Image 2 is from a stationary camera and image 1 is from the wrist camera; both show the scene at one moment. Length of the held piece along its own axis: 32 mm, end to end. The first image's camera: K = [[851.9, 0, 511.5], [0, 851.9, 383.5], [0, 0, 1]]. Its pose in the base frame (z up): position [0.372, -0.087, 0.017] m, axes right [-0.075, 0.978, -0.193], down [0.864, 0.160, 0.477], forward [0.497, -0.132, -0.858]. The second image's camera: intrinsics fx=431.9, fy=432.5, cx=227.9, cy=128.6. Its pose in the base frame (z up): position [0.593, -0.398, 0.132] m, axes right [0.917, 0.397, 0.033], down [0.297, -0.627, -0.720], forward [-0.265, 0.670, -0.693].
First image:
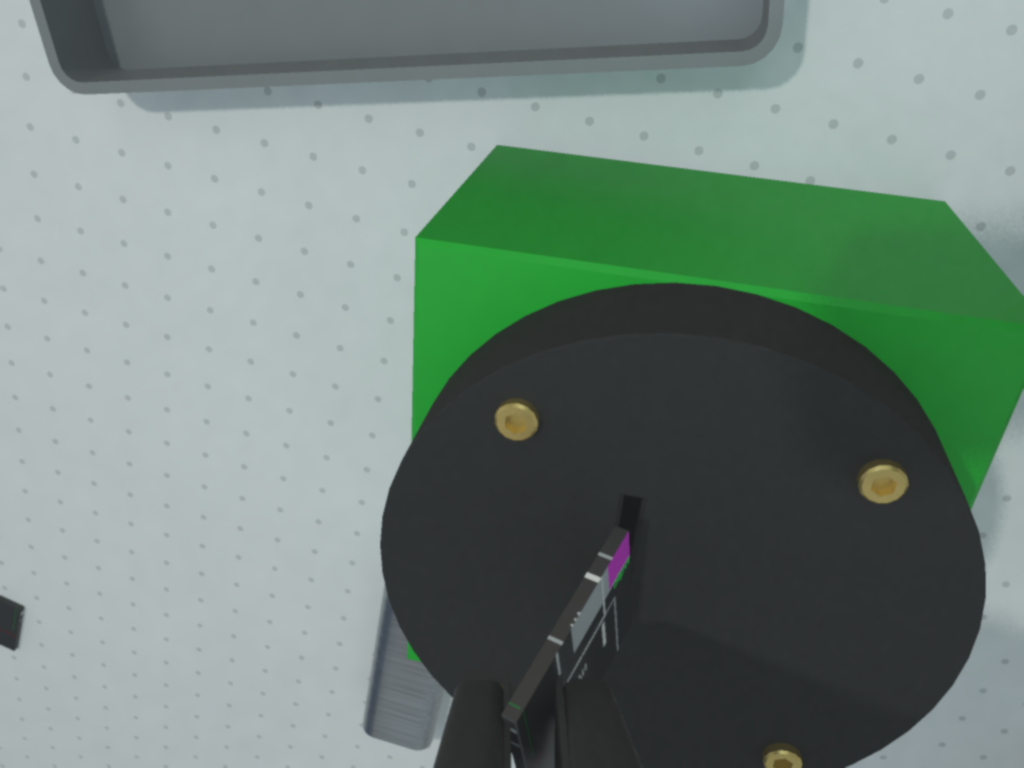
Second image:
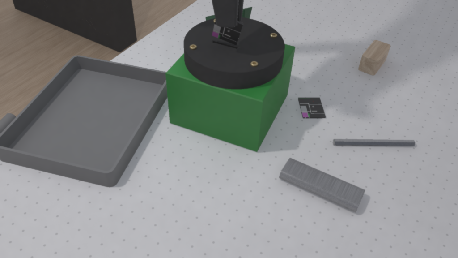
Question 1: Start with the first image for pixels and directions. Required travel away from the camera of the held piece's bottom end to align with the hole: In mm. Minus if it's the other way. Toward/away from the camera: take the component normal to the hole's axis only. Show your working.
The first image: leading end at (624, 576), hole at (621, 561)
The second image: leading end at (224, 39), hole at (225, 44)
Let g be the gap along the axis, d the offset away from the first image's camera, and s the offset to the right in the first image
s ≈ 0.7 mm
In the first image it looks 2.1 mm out along the axis: 0.65 g + 0.76 d = 2.1
In the second image it looks 4.1 mm out along the axis: 0.84 g - 0.19 d + 0.51 s = 4.1
Solving: g = 4.3 mm, d = -0.9 mm
Answer: 0.9

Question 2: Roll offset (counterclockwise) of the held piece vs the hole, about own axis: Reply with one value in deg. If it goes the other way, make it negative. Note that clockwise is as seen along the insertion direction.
6

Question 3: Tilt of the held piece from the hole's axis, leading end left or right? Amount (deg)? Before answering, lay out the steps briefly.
Leading end at (624, 576)
30 mm back along its center line: (526, 749)
If it were straight, that would be at (605, 741)
The difference has a component of 78.9 px left
At about 7.96 px/mm, that's 78.9 / 7.96 = 9.9 mm
Its tail end leans asin(9.9 / 30) = 19° that way, so its leading end points right
Answer: Right, 19°

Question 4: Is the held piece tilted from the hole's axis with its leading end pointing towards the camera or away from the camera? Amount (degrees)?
Towards, 16°
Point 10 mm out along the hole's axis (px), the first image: (616, 606)
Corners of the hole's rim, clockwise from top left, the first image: (623, 497), (642, 500), (619, 620), (602, 617)
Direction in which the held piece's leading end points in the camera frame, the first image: [0.51, -0.62, 0.60]
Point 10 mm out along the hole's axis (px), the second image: (225, 34)
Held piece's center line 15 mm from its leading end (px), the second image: (227, 30)
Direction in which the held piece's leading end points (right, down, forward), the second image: [-0.16, 0.37, 0.92]
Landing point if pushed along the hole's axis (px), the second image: (224, 43)
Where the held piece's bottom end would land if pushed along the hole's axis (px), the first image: (626, 558)
